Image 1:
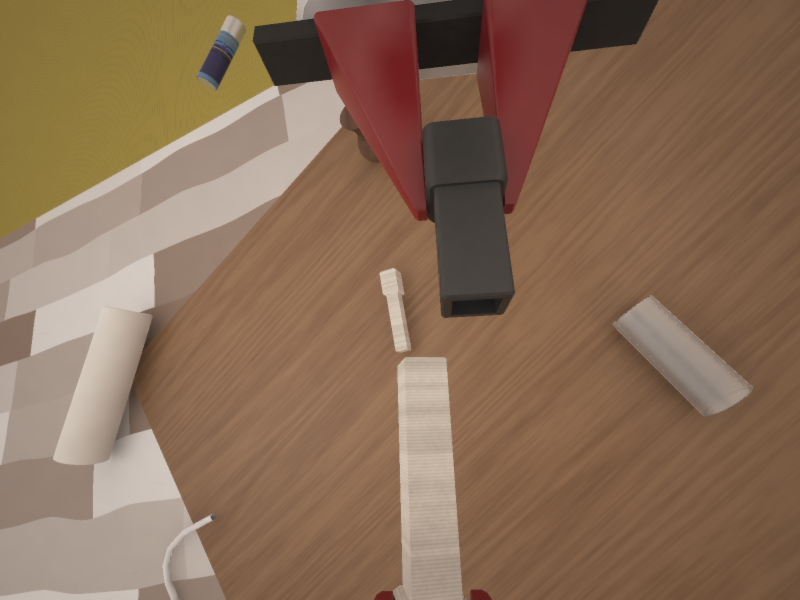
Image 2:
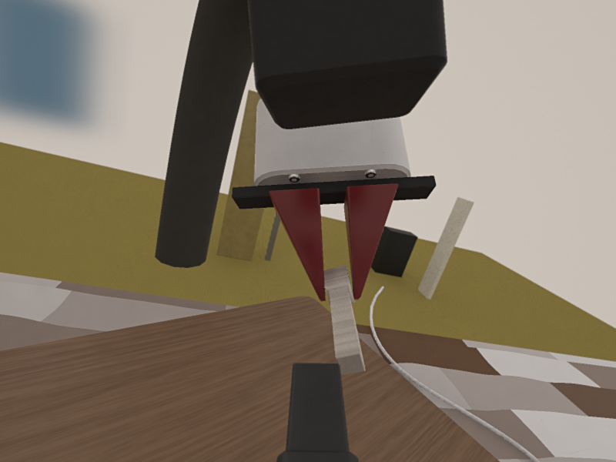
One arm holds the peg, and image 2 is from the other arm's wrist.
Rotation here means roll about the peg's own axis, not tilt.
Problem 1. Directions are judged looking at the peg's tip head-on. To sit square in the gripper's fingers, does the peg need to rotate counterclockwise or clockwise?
clockwise
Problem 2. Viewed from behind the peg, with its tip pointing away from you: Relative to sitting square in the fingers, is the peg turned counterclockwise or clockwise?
clockwise
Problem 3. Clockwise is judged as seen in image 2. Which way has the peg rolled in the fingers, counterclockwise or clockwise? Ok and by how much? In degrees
counterclockwise, 12 deg
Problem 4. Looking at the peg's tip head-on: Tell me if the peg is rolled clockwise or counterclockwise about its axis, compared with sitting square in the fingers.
counterclockwise
